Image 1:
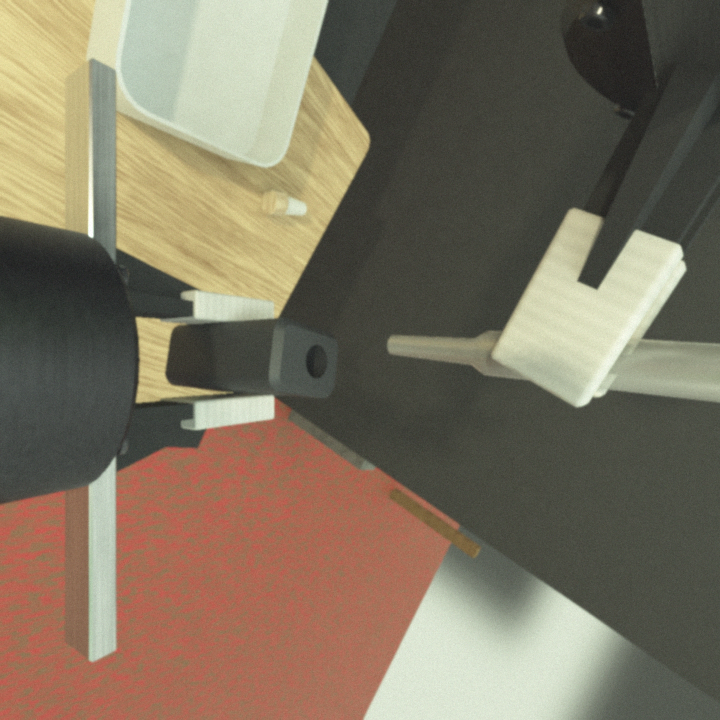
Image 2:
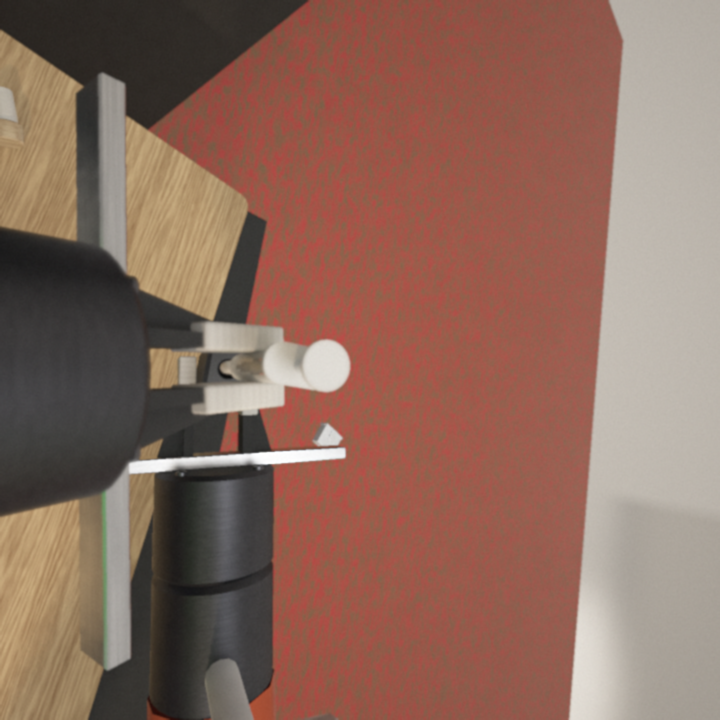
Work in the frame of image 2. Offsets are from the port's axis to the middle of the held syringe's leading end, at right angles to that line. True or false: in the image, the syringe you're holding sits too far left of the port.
True
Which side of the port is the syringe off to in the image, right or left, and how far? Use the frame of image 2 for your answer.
Left, 4 mm
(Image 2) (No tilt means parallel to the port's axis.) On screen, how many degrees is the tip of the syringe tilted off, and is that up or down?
2°, up
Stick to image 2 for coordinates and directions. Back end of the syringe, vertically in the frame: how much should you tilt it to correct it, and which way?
2°, up
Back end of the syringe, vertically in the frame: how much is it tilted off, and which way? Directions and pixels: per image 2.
2°, down
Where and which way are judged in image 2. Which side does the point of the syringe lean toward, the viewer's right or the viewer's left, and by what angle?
The viewer's left, 5°
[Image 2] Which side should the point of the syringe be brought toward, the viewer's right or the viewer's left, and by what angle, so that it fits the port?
The viewer's right, 5°
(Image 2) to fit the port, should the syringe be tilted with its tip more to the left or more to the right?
right
